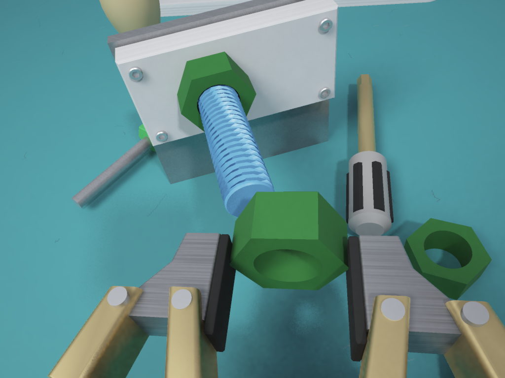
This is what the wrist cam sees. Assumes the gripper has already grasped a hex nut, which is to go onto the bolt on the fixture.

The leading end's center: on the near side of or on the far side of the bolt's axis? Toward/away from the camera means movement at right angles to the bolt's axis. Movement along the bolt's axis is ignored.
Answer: Near side

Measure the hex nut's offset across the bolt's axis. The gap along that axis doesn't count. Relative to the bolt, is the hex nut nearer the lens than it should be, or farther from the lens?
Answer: Nearer

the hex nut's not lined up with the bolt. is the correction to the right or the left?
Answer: to the left

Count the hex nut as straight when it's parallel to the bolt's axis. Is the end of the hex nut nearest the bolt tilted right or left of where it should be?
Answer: right

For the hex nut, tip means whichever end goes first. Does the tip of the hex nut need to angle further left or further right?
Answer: Further left

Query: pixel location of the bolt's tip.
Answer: [250, 201]

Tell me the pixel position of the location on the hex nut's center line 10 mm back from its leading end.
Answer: [288, 253]

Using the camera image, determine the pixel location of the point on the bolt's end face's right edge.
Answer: [274, 193]

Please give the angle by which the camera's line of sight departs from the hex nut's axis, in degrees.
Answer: 56

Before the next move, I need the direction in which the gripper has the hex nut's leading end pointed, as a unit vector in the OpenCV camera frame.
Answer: [0.10, -0.77, 0.62]

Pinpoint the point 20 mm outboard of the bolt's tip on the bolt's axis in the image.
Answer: [269, 258]

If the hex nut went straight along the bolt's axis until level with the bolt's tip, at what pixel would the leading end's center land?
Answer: [276, 187]

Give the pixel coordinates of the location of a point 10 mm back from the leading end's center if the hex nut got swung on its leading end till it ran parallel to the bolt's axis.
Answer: [301, 251]

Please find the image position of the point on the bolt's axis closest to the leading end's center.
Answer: [261, 235]
